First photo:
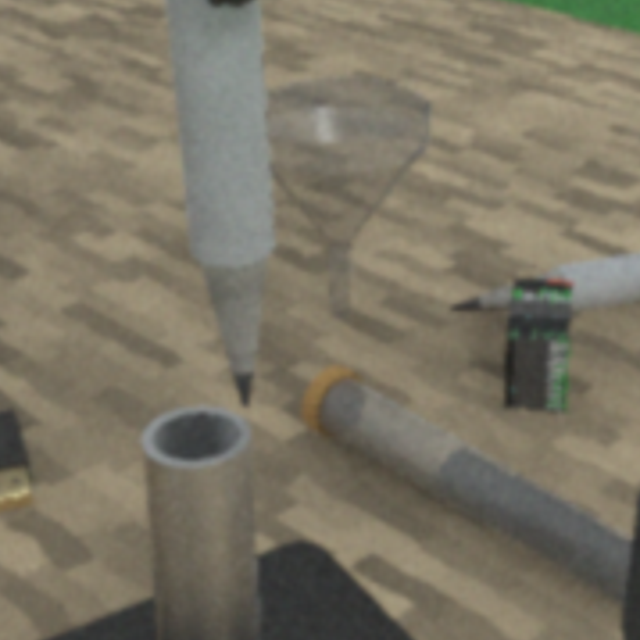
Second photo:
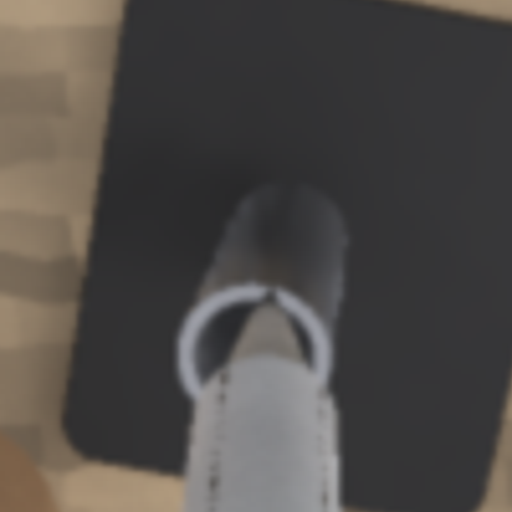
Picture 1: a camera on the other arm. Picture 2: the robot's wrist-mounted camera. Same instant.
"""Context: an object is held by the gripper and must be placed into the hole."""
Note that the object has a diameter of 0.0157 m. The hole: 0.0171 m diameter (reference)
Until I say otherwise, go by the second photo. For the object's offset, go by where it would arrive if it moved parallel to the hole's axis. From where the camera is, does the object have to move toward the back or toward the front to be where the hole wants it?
back
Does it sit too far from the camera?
No.
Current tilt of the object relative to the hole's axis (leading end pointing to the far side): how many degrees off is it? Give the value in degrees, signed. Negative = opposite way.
-4
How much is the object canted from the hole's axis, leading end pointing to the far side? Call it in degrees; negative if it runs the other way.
-4
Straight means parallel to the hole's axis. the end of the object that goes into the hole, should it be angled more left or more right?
right
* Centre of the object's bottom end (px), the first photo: (245, 405)
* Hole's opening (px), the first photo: (196, 435)
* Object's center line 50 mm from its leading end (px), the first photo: (227, 183)
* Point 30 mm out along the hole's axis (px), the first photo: (188, 298)
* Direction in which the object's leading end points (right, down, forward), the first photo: [0.02, 0.88, 0.48]
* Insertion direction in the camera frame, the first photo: [0.00, 0.92, 0.38]
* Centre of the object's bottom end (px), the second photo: (270, 294)
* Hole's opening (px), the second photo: (254, 357)
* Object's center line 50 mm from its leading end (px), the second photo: (262, 474)
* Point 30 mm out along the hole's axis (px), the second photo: (230, 440)
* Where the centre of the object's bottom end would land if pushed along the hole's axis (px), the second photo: (272, 287)
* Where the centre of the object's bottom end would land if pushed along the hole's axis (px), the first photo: (246, 420)
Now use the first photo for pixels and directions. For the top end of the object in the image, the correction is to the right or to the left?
right
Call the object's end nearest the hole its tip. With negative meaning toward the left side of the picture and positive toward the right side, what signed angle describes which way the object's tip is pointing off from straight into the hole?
+2°
